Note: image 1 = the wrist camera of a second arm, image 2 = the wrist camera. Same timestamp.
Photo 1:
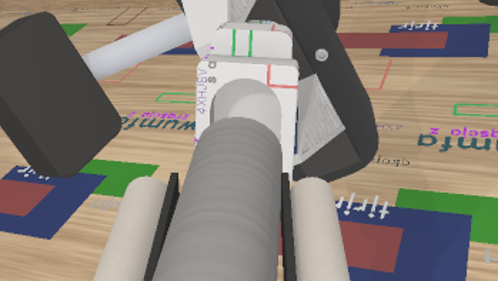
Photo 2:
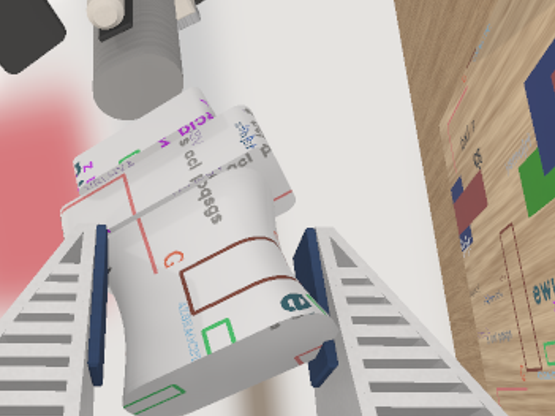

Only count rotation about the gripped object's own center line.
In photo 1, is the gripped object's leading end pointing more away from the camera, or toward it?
Toward

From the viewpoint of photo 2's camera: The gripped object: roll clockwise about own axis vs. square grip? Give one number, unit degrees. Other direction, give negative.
-30.3

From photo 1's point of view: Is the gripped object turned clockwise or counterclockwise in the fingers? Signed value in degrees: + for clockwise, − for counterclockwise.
+30.3
